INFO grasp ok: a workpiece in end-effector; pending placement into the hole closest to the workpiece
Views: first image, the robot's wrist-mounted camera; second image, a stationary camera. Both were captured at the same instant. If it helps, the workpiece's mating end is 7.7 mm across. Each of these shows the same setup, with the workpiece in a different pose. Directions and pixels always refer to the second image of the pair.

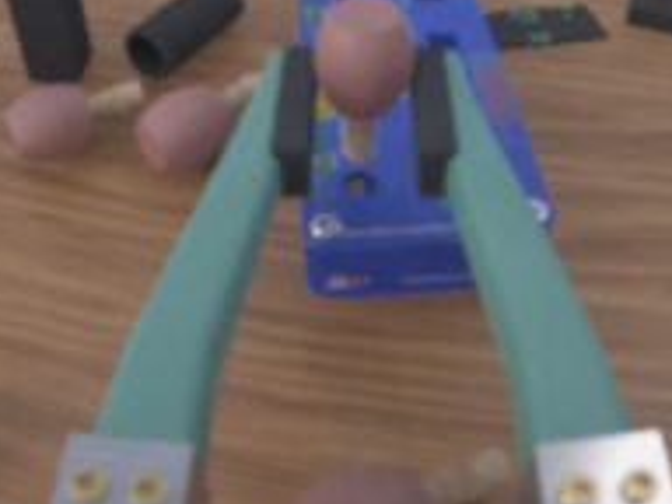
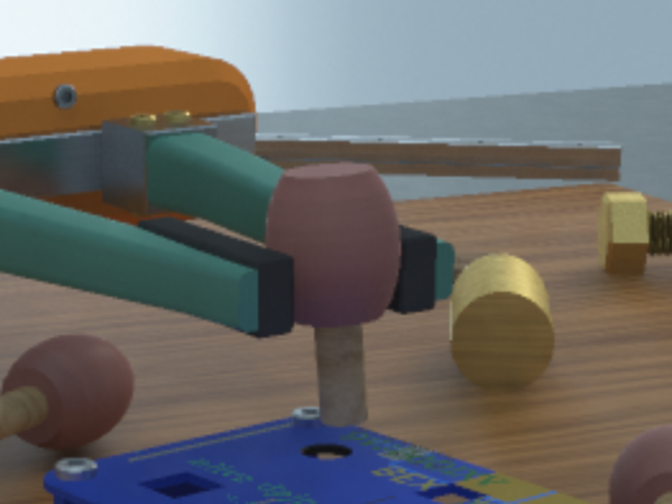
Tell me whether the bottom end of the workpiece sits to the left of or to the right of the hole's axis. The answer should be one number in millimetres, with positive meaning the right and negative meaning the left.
3

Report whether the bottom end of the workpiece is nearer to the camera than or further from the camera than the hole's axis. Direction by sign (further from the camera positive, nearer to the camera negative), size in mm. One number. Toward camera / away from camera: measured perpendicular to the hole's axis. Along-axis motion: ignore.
-4
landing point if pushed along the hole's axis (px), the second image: (343, 458)

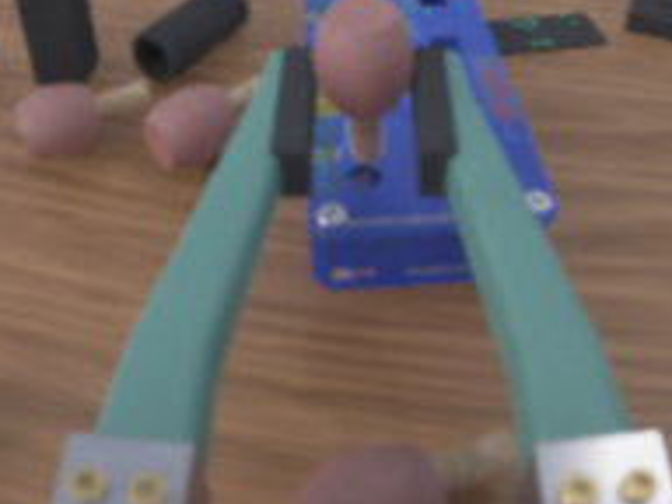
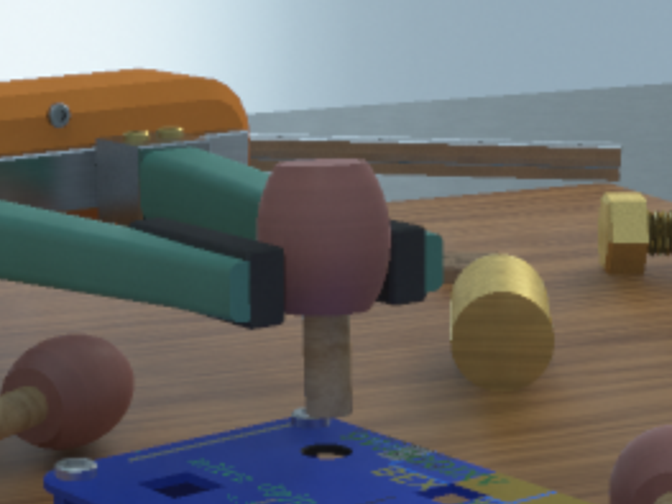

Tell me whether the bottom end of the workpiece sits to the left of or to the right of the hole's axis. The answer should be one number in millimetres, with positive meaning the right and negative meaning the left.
0

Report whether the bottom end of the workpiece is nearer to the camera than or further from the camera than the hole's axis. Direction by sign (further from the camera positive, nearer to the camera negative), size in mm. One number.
-1
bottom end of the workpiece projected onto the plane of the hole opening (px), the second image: (328, 453)

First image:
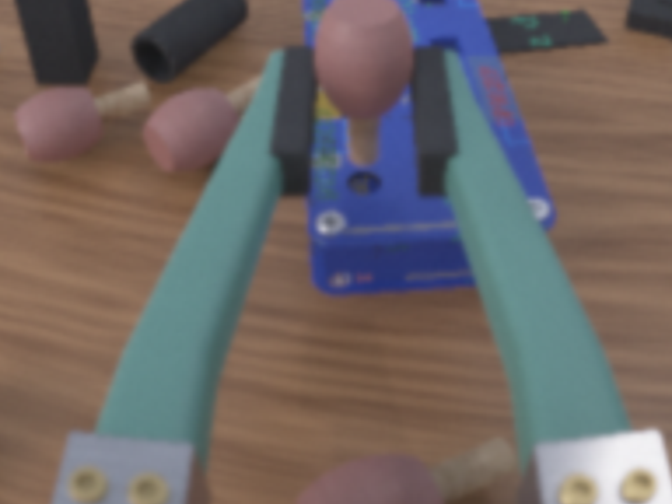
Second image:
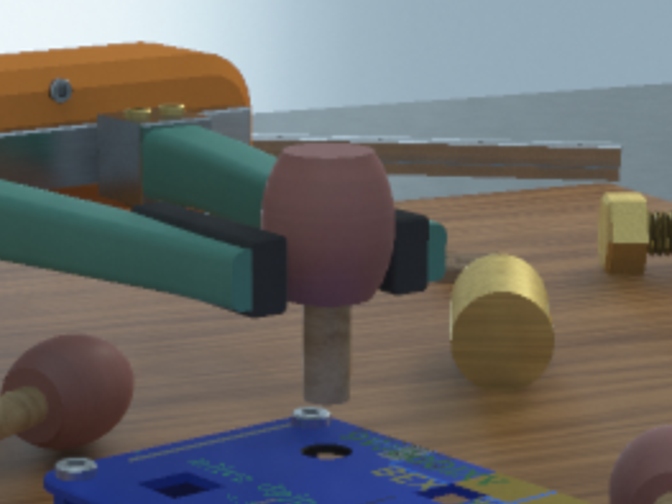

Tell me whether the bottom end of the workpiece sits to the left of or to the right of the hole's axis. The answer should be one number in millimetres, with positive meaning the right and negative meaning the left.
0

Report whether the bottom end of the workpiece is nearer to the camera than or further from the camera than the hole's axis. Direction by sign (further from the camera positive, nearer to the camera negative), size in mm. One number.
0
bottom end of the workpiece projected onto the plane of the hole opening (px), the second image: (326, 451)
